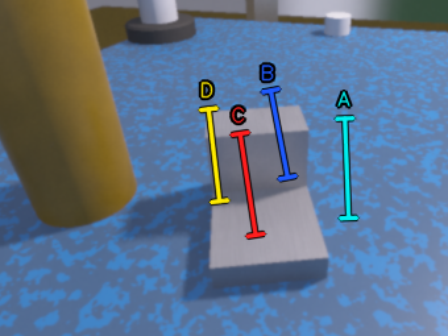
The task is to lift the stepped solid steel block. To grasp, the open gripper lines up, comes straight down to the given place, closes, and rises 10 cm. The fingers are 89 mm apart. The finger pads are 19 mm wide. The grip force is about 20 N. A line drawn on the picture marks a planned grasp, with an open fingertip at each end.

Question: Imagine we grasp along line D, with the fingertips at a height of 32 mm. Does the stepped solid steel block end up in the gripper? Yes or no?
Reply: Yes
